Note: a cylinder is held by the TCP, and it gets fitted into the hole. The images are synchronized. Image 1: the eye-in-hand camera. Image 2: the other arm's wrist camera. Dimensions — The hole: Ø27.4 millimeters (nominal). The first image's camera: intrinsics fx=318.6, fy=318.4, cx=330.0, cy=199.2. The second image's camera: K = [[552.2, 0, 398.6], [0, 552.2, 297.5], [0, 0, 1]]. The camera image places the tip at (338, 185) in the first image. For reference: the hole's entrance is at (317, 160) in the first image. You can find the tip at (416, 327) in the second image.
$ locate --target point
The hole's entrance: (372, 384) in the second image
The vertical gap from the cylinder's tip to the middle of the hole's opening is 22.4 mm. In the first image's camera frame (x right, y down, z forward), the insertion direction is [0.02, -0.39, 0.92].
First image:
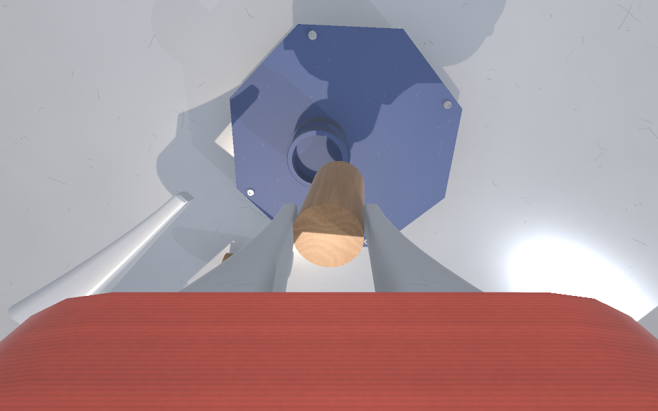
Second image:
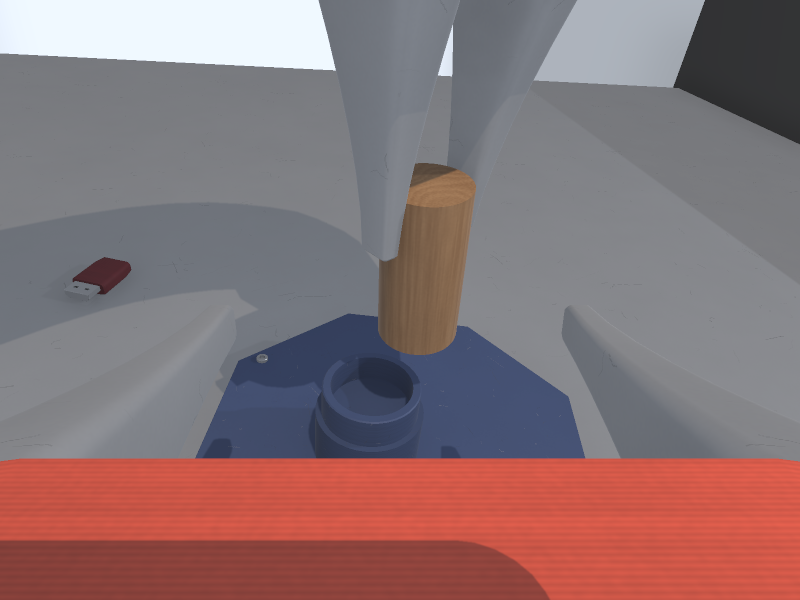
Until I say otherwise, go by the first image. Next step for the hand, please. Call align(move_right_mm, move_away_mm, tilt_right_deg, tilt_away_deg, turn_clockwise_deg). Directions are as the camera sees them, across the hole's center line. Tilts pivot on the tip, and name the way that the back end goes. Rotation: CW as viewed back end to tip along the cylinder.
align(-12.0, -5.0, 5, -1, 0)
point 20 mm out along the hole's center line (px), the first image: (314, 172)
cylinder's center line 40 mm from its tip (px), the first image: (330, 224)
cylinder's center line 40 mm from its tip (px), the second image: (425, 216)
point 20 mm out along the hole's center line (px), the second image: (376, 338)
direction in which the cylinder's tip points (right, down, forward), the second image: [-0.04, 0.78, 0.62]
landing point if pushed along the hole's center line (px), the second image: (409, 379)
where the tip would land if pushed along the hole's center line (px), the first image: (338, 171)
